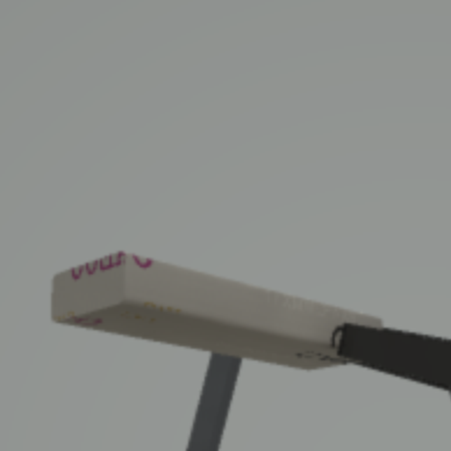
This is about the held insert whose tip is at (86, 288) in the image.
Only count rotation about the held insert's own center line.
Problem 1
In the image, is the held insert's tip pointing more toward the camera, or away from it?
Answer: toward
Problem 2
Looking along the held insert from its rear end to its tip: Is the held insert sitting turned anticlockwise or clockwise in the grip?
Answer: clockwise
